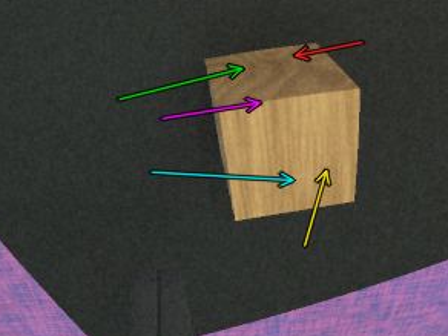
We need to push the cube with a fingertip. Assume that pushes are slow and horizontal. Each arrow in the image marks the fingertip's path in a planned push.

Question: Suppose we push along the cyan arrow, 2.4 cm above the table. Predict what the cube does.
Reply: It slides, and turns counterclockwise by about 45° (seen from above).
